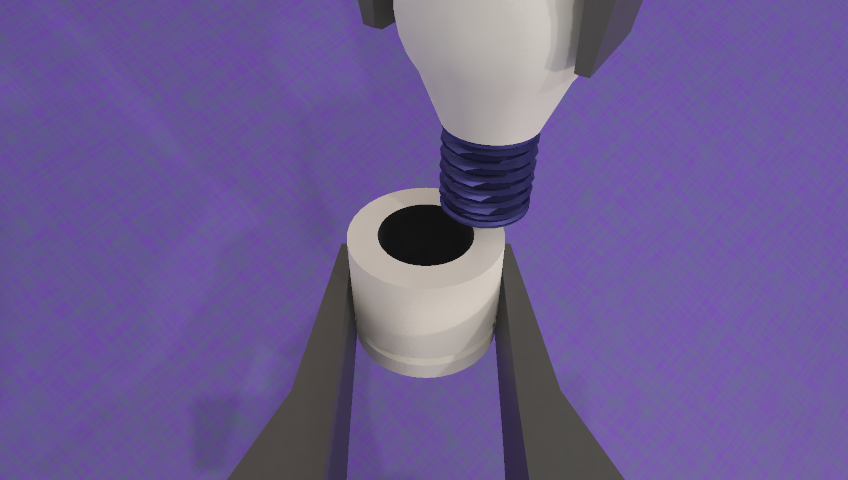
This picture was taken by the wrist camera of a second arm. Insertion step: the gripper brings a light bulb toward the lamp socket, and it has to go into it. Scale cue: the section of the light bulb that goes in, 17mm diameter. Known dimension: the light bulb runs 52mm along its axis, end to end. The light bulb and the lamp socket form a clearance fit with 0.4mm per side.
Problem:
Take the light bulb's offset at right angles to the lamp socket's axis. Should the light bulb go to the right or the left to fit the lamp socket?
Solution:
It should go to the left.

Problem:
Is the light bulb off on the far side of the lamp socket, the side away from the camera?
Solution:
Yes

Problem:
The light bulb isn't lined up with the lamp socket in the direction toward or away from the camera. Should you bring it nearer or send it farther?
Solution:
Nearer
